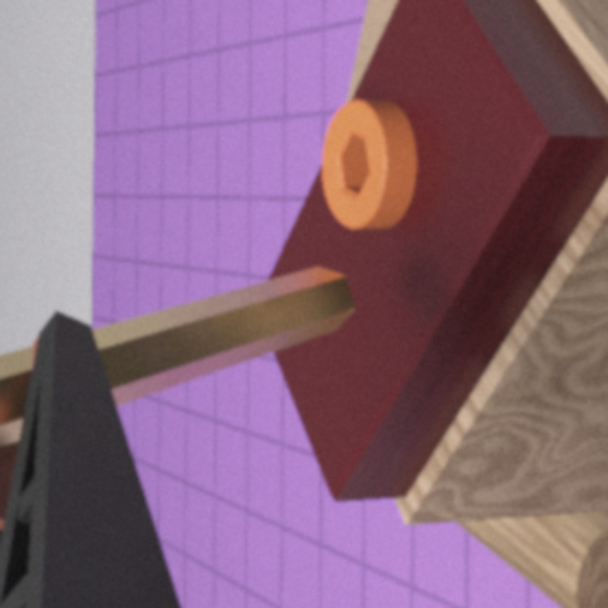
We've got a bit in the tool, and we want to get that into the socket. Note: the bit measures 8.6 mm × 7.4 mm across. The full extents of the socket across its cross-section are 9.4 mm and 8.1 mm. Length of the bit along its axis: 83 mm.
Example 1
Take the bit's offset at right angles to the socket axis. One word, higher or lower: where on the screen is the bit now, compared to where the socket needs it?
lower
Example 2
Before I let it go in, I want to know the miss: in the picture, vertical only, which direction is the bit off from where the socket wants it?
Down
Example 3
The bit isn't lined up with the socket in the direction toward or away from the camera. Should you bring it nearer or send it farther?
Farther
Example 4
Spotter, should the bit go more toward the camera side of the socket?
No
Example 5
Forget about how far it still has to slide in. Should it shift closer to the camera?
No
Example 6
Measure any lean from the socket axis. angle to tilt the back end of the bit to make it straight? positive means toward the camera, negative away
-31°
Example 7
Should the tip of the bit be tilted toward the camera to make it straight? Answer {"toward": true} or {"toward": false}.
{"toward": true}
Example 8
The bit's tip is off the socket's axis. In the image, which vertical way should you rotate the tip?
Down
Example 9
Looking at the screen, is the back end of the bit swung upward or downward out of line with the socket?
downward
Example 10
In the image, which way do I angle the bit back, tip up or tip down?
Tip down
